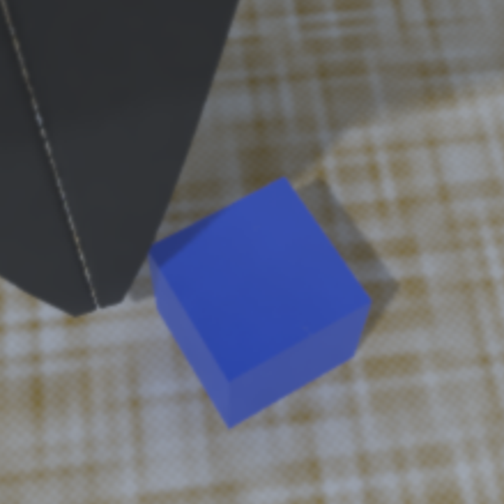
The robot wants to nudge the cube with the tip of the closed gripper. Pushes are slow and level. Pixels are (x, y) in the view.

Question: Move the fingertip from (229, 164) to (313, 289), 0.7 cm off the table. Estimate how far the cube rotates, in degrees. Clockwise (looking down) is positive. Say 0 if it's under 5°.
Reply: 31
